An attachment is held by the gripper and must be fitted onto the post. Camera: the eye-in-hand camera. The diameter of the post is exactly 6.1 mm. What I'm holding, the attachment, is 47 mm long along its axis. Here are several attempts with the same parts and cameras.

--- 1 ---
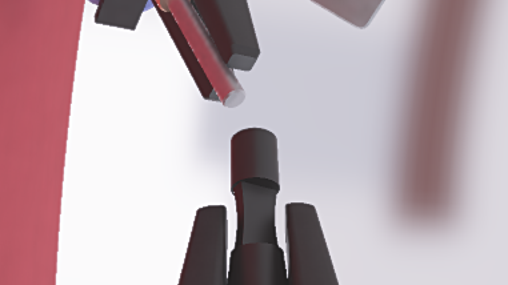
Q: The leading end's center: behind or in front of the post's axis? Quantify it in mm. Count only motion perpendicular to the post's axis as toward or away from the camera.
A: Behind, 1 mm
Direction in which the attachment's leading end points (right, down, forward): [-0.01, -0.81, 0.59]

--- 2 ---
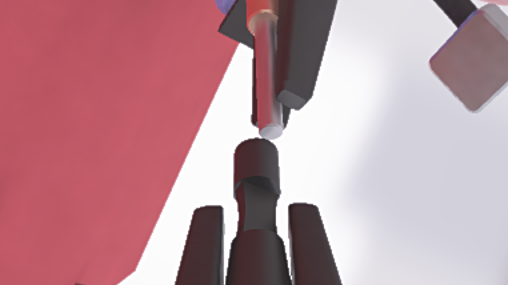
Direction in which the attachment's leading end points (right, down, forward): [0.01, -0.62, 0.78]

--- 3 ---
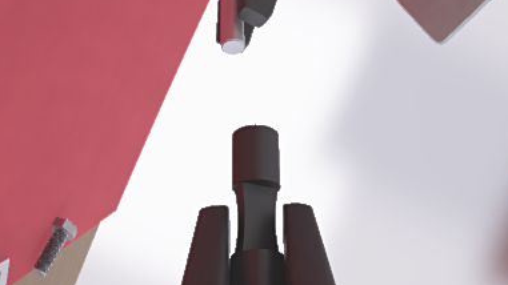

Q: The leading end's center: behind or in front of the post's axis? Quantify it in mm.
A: In front, 1 mm
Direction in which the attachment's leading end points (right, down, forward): [0.00, -0.88, 0.47]

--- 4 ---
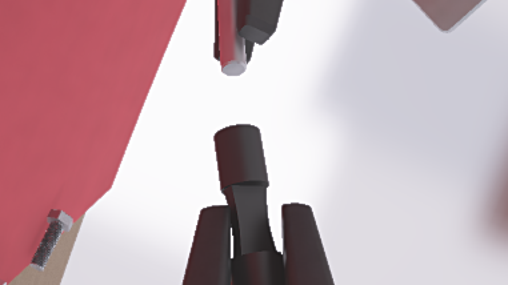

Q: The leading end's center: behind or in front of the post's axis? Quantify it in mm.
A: Behind, 2 mm
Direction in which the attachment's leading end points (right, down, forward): [-0.14, -0.91, 0.40]
